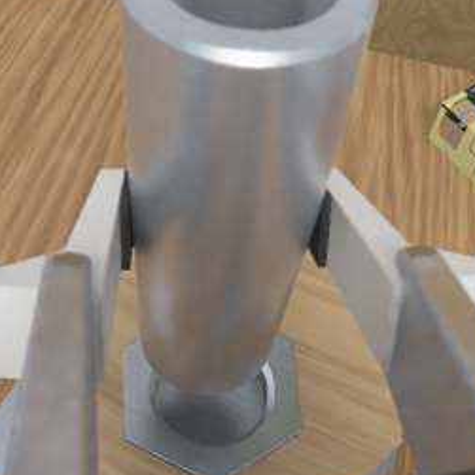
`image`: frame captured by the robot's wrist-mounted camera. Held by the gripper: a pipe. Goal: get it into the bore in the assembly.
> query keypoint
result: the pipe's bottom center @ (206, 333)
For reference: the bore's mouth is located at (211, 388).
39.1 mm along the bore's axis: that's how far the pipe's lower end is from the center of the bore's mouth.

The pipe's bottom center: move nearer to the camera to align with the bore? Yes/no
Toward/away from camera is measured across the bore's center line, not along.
yes
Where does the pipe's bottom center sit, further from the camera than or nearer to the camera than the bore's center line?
further
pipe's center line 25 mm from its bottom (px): (212, 294)
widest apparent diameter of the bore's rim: 114 px
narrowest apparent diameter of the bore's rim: 104 px
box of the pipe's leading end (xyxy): [140, 277, 272, 394]
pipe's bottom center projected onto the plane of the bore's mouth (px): (200, 378)
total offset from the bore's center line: 5.2 mm
